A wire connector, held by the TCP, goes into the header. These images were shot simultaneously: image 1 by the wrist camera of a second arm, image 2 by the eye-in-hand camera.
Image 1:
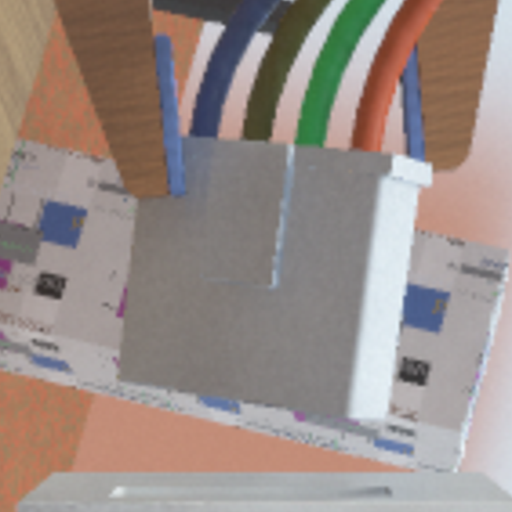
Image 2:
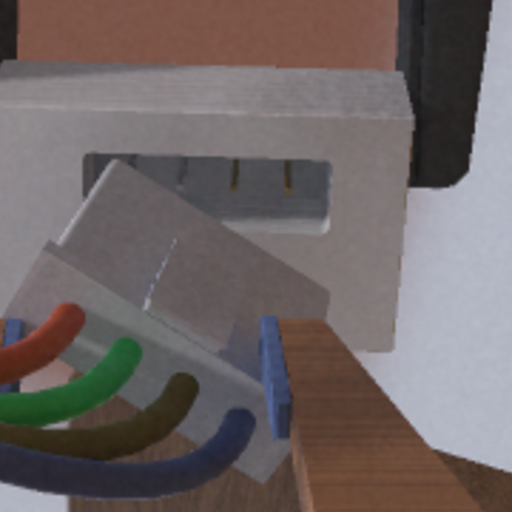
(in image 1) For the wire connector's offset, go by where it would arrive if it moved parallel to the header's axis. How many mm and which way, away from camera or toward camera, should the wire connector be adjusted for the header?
3 mm toward the camera.
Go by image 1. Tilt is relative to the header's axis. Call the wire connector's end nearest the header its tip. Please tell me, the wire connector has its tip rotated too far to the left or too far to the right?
Too far to the left.
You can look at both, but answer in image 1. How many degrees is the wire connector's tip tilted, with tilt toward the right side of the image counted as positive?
-7.4°
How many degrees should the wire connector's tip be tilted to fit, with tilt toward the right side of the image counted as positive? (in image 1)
7.4°
